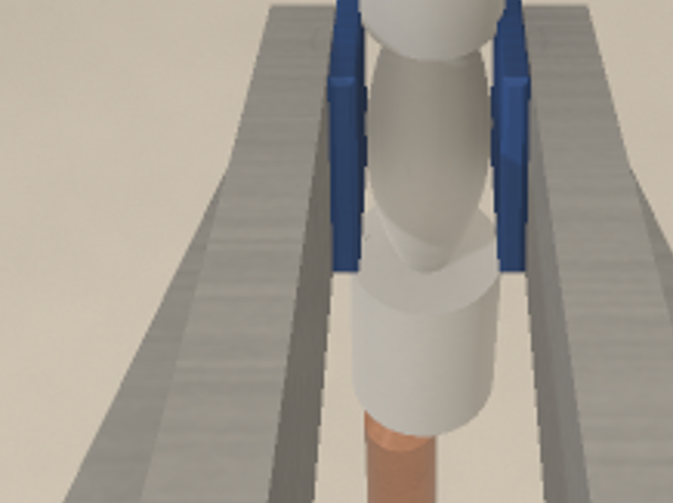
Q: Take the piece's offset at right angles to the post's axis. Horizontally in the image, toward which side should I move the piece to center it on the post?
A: The left.

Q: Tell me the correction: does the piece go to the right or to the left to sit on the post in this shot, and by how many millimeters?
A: To the left, 2 millimeters

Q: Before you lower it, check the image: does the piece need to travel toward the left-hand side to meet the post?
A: Yes

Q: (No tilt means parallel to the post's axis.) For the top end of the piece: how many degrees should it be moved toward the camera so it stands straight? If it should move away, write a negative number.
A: +4°
